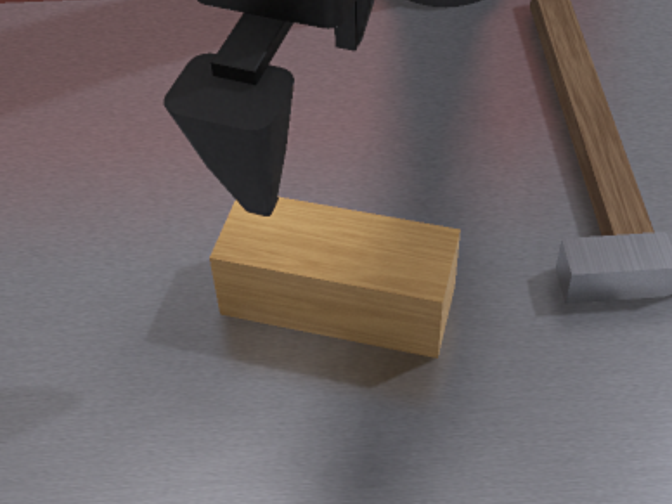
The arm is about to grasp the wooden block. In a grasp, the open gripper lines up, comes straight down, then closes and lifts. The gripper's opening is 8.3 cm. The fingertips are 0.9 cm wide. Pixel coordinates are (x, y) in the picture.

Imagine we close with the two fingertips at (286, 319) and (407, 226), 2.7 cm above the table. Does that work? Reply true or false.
true
